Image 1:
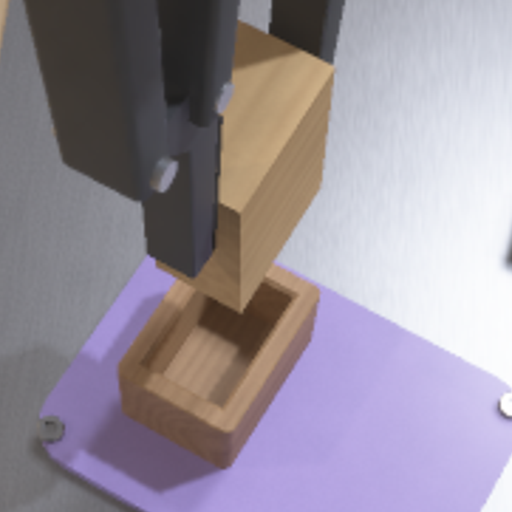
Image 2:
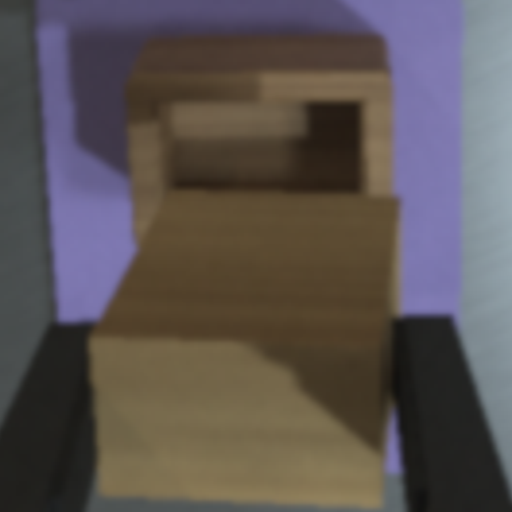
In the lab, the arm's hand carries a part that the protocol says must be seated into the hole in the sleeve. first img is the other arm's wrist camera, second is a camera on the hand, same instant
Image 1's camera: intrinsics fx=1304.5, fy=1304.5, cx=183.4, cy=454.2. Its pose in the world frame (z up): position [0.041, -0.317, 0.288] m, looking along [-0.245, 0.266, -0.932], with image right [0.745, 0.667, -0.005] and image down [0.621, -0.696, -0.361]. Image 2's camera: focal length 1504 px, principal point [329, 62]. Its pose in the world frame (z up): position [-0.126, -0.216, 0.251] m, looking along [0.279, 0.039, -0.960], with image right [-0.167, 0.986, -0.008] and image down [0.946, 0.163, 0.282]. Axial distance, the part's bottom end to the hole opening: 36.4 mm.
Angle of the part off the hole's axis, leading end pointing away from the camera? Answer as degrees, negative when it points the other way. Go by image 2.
-1

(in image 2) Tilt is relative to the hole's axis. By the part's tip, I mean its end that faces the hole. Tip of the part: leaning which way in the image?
Right

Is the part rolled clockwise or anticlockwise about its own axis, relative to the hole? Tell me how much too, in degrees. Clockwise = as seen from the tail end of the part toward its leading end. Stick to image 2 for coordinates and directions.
0 degrees
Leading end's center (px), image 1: [239, 227]
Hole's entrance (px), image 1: [219, 329]
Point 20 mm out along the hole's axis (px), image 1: [221, 286]
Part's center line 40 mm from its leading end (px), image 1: [238, 121]
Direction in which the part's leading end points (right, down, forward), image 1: [0.04, 0.28, 0.96]
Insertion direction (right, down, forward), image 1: [0.01, 0.36, 0.93]
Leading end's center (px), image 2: [286, 260]
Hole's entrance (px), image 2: [260, 164]
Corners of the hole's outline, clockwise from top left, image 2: [157, 105], [360, 102], [361, 221], [163, 223]
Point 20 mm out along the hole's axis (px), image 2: [253, 211]
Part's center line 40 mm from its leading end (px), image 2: [239, 411]
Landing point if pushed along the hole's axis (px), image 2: [294, 166]
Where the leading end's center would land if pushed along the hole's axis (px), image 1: [233, 312]

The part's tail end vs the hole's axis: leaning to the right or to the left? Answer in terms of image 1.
Left
